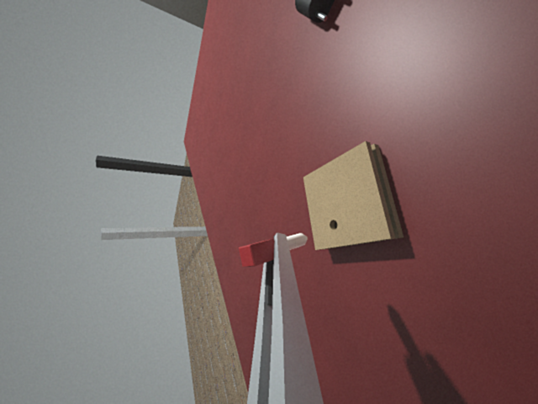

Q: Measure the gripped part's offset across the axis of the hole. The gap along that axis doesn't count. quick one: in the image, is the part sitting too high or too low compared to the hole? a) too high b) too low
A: b
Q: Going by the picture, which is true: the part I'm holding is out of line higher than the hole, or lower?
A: lower
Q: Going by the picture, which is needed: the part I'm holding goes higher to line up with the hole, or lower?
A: higher
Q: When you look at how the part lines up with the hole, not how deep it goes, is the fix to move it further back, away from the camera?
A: Yes
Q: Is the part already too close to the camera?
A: Yes
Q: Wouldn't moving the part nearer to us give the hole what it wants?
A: No
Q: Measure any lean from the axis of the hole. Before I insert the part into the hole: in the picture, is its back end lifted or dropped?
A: Dropped
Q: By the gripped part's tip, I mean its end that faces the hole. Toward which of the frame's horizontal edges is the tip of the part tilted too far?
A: Toward the top edge
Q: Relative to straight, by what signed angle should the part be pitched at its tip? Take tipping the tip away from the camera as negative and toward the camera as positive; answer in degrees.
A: +11°
